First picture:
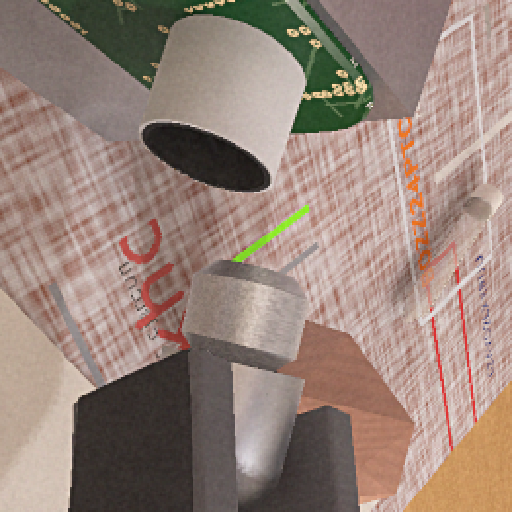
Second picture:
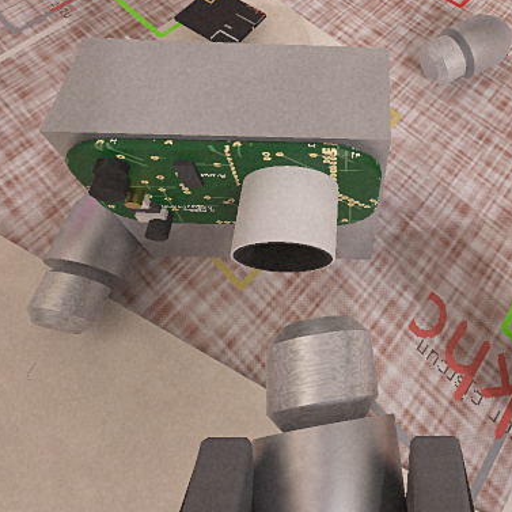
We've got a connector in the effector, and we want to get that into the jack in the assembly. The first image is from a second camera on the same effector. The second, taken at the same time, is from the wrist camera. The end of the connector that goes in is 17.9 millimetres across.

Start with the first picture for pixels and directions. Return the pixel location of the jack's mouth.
[206, 159]
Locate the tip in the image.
[256, 270]
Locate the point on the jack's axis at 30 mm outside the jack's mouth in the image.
[144, 351]
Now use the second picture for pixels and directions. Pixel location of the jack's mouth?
[283, 258]
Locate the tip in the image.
[318, 324]
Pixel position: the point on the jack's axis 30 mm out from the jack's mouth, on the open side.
[261, 451]
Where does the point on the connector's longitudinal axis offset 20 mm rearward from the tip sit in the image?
[328, 477]
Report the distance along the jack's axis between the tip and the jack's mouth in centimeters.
1.33 cm
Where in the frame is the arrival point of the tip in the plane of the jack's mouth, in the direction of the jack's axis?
[323, 244]
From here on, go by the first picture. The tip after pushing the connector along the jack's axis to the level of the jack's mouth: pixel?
[283, 186]
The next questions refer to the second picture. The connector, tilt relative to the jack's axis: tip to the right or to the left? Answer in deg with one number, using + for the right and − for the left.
-8
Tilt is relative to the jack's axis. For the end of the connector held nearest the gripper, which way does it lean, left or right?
right
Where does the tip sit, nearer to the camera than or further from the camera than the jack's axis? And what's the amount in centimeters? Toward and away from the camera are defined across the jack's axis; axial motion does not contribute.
nearer, 0.94 cm
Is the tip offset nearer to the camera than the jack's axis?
yes
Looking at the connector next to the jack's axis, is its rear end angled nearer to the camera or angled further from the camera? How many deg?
further, 1°
